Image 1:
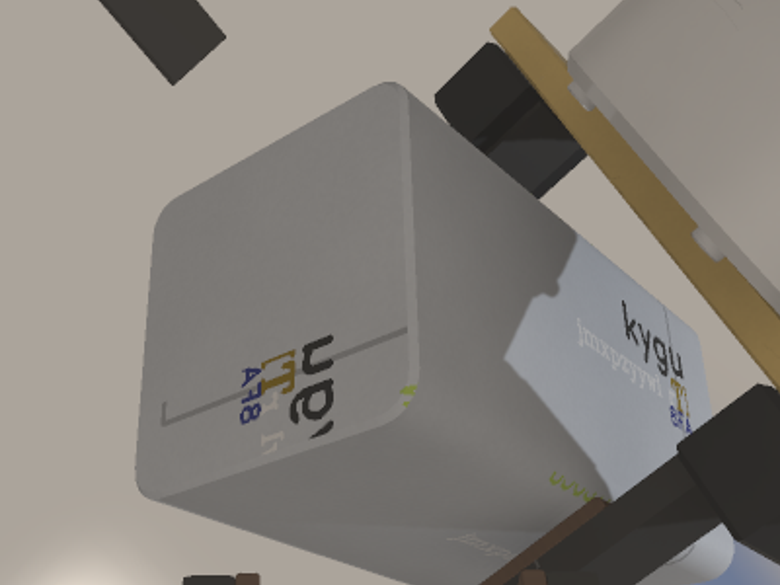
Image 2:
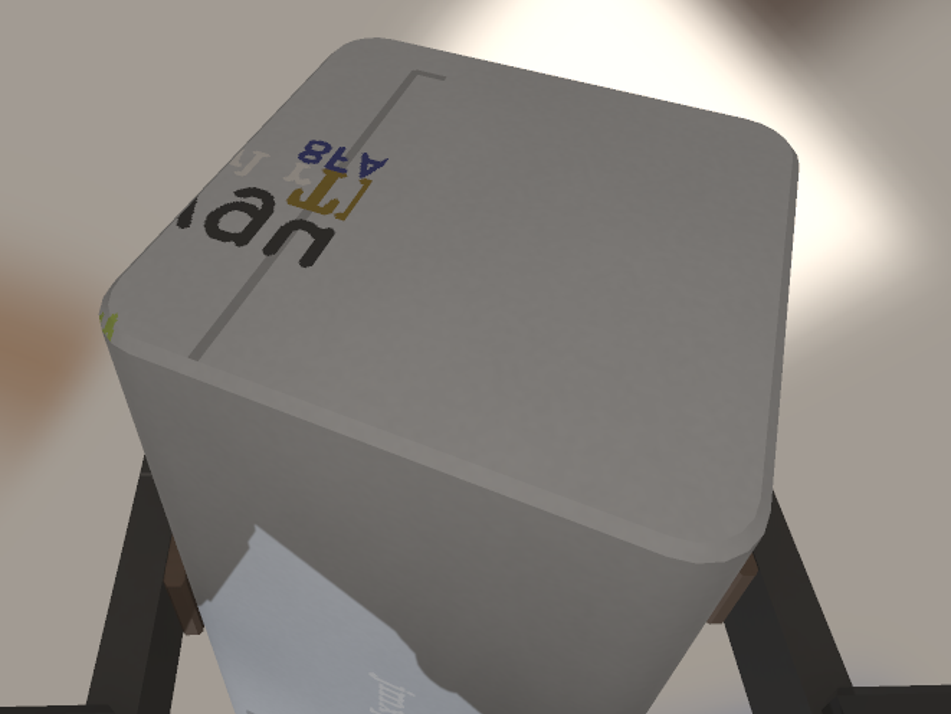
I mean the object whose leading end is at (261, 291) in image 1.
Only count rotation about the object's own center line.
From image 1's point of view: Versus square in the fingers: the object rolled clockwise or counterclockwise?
clockwise
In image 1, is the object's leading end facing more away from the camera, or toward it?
toward
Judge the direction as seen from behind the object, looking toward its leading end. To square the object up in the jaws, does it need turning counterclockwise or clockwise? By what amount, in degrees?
24.2° clockwise
